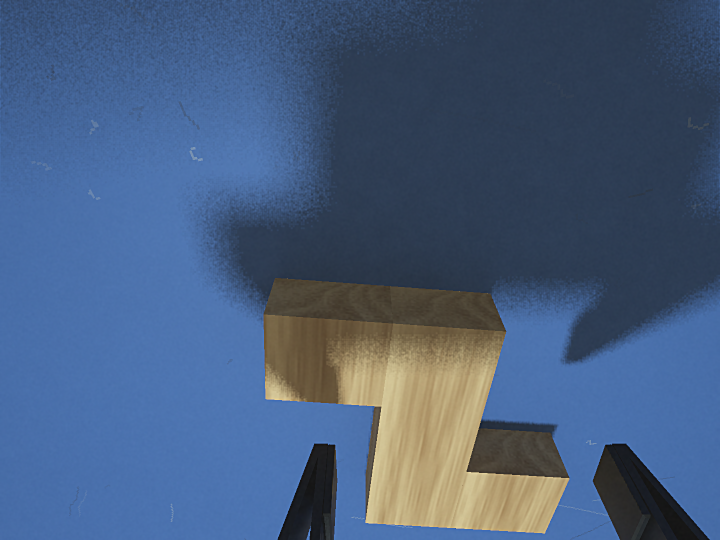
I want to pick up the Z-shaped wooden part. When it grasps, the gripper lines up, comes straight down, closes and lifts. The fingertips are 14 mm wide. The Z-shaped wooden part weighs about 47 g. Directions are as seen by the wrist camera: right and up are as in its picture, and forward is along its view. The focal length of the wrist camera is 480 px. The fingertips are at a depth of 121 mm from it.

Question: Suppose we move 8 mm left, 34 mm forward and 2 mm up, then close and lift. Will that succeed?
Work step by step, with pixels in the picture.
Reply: Open fingertips: [316, 414] and [520, 414]
Their height above the table: 5 mm
Way in: clear.
The fingers overlap it by 13 mm from their tips.
Width at the pads: 29 mm
Once gripped, the pads press on it about 5° from head-on.
Weight: about 47 g
Center of mass: [422, 417], 3 mm horizontally from the middle of where it's gripped
The pads can hold that.
Answer: Yes.

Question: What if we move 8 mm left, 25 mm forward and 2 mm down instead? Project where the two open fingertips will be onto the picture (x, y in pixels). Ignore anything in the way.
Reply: [314, 433] and [530, 433]

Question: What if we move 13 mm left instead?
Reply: [284, 460] and [545, 460]

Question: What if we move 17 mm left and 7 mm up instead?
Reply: [269, 436] and [529, 436]
